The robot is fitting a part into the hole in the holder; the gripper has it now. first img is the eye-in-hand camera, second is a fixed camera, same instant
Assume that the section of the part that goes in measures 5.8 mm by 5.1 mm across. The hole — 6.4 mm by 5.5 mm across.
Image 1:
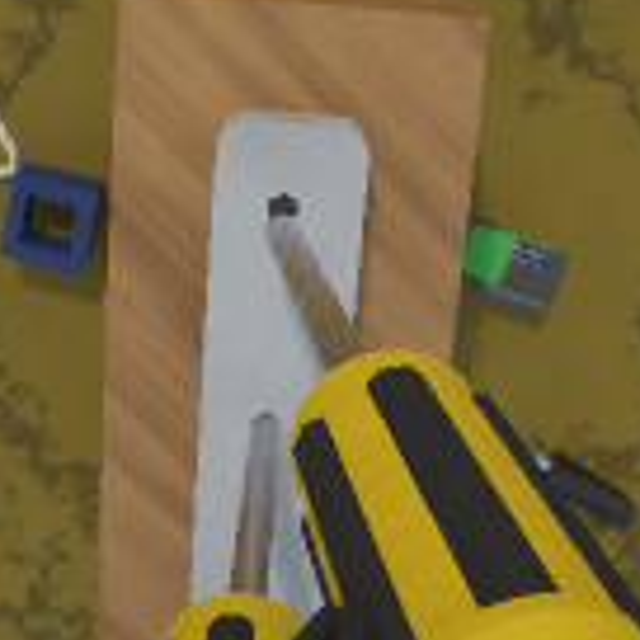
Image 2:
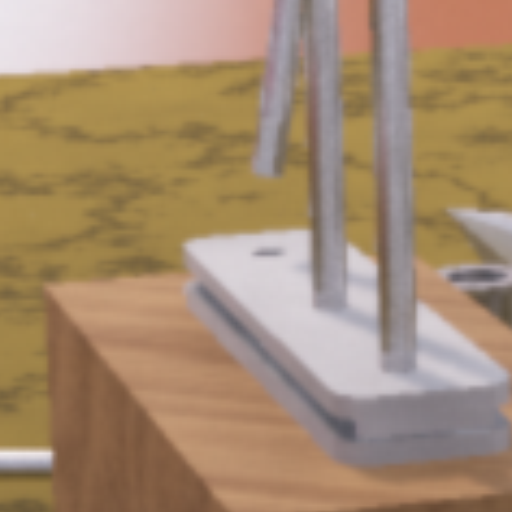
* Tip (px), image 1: [280, 229]
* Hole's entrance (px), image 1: [283, 209]
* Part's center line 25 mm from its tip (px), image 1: [303, 274]
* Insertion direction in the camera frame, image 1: [0.03, -0.27, 0.96]
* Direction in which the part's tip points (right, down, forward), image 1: [-0.14, -0.27, 0.95]
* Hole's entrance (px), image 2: [269, 252]
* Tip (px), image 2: [266, 174]
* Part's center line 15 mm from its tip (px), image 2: [278, 89]
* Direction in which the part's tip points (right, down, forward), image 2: [-0.14, 0.98, 0.12]
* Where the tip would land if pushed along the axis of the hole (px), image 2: [269, 252]
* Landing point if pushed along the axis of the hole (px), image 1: [283, 209]
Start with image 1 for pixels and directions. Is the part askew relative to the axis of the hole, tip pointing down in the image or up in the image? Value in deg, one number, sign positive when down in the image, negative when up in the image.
0
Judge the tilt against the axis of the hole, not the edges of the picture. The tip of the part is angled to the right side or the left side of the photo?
It is angled to the left side.
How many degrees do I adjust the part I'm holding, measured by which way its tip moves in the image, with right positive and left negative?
10°
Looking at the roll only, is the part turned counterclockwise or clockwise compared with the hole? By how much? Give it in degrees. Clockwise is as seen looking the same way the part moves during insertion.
Can't tell exactly from this view: somewhere between 17° clockwise and 18° counterclockwise. A closer look or another angle would help.
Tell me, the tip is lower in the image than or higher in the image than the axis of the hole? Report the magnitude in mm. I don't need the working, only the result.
0 mm
